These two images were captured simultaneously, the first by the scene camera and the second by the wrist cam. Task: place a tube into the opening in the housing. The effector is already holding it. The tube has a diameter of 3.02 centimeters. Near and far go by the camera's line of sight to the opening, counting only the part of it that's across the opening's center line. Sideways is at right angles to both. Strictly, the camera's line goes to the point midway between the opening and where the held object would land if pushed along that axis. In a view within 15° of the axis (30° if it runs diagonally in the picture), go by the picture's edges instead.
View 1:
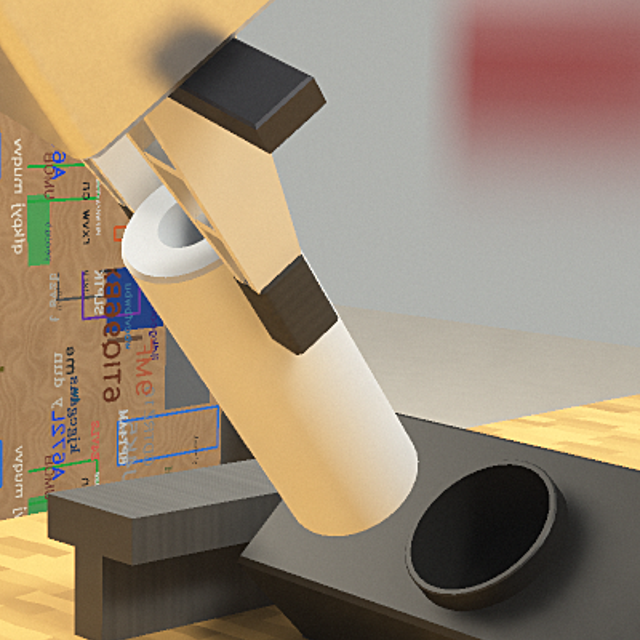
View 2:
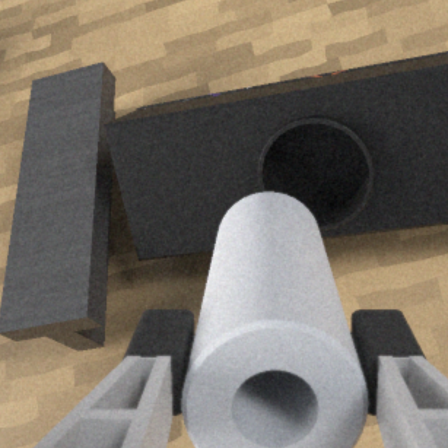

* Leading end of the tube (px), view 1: x=352, y=479
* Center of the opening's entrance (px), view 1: x=479, y=525
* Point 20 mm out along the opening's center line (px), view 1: x=435, y=469
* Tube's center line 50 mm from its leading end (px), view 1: x=261, y=332
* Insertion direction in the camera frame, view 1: [0.52, 0.63, 0.58]
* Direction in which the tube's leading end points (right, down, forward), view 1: [0.39, 0.60, 0.70]
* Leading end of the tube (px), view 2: x=268, y=241
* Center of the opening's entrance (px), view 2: x=314, y=176
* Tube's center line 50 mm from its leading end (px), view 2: x=271, y=317
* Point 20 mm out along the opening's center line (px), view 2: x=308, y=194
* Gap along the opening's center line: 26 mm
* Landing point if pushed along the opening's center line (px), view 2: x=282, y=212
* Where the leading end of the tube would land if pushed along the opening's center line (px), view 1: x=412, y=551

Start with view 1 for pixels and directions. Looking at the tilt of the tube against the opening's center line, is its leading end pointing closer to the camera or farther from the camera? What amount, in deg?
Farther, 10°

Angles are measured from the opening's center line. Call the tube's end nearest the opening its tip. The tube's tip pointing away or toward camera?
away

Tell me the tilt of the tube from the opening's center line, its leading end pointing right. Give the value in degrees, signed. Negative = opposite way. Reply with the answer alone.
-5

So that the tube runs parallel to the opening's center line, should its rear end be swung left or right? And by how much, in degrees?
Left, 5°

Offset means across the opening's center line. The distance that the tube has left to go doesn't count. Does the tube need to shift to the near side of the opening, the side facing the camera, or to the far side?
near

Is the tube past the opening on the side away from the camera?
Yes

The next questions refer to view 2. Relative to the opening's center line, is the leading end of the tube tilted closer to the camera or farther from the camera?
Farther

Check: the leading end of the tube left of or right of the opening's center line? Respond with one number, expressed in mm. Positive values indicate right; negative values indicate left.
-5
